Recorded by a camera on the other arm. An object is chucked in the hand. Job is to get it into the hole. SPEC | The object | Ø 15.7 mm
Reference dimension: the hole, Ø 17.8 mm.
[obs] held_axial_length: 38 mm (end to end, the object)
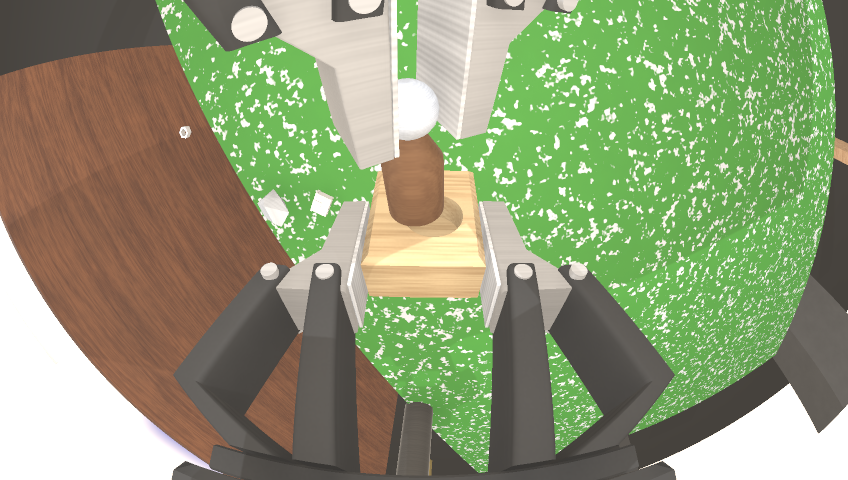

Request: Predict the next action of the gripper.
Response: Swing the object's tail end 2.6° right, pivoting on its leading end. Move the object 5 mm right and 1 mm to the far side. Then slide it straight in.
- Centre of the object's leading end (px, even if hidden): [416, 207]
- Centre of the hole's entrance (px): [433, 214]
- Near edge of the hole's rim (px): [433, 237]
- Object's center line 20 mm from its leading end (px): [411, 149]
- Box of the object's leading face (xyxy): [390, 189, 441, 226]
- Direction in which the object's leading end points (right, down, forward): [0.05, 0.62, 0.78]
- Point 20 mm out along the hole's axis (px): [434, 159]
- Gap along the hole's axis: 4 mm
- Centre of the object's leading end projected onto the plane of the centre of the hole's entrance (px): [416, 216]
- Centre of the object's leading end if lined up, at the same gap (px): [433, 204]
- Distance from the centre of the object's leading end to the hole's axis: 5 mm
